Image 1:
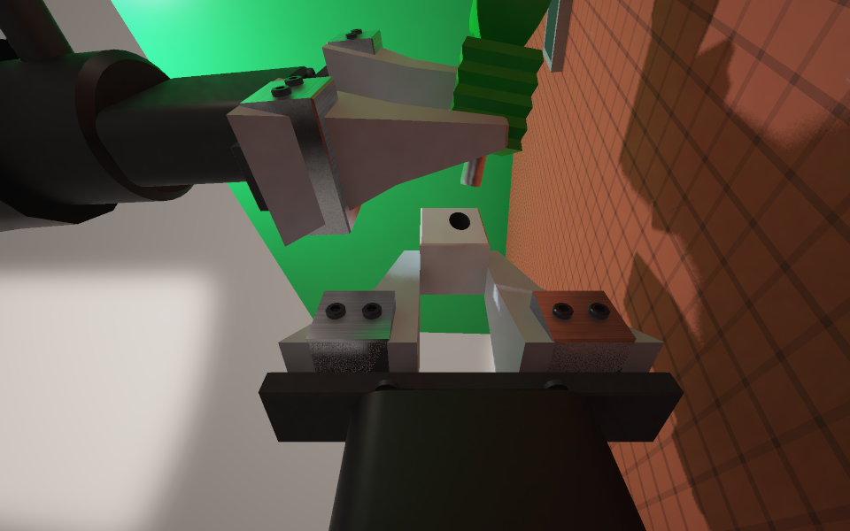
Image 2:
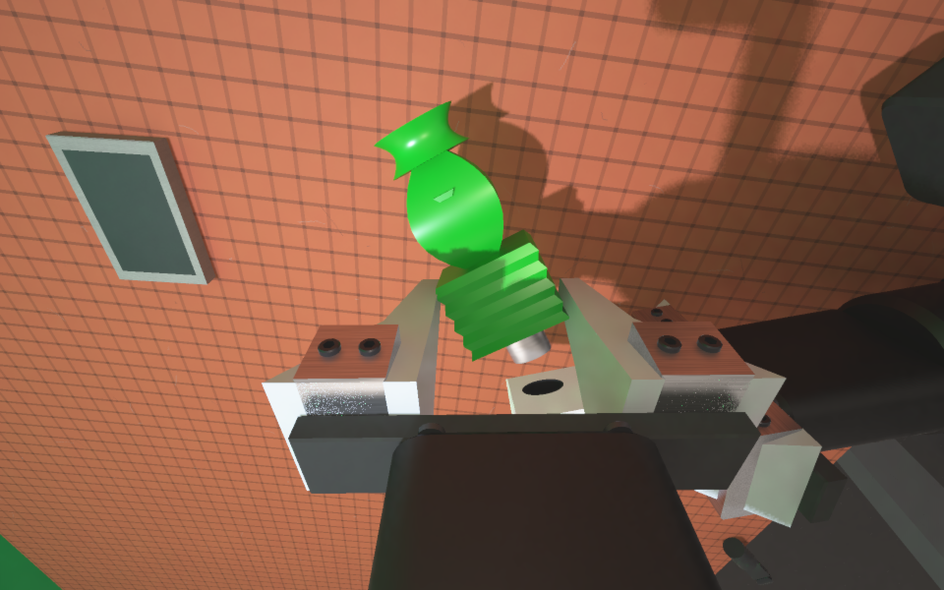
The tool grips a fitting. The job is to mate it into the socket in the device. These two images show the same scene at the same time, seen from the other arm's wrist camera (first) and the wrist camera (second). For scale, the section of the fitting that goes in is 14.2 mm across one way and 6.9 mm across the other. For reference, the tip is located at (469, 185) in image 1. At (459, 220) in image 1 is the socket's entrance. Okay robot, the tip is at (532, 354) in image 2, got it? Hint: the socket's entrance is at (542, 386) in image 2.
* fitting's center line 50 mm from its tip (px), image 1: (504, 18)
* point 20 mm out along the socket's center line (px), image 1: (462, 164)
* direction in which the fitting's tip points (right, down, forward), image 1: [-0.18, 0.95, 0.26]
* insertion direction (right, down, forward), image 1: [0.00, 0.85, 0.53]
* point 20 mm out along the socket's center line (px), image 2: (537, 340)
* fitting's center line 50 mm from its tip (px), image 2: (464, 225)
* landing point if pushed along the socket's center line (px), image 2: (536, 382)
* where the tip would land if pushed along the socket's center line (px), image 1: (467, 218)

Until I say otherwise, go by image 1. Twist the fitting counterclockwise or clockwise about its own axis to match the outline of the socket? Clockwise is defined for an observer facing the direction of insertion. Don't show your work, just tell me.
counterclockwise

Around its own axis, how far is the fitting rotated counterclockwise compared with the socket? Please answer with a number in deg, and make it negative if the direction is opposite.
-4

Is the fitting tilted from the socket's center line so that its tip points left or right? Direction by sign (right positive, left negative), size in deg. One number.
-8

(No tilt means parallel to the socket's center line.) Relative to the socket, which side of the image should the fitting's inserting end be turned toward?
Right

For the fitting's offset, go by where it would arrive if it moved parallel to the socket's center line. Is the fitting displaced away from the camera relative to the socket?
Yes

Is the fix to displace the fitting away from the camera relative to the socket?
No

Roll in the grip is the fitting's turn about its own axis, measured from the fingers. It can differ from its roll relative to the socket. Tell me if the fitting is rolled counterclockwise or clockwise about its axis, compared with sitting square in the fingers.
clockwise

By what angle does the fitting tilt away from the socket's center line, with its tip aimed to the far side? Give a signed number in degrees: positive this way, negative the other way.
-18

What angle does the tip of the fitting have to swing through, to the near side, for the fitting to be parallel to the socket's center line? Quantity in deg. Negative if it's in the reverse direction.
-18

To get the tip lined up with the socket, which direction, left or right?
left

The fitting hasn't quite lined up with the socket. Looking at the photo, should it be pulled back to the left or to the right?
It should be pulled back to the left.

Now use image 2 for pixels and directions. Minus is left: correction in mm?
2.1 mm

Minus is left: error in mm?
-2.1 mm
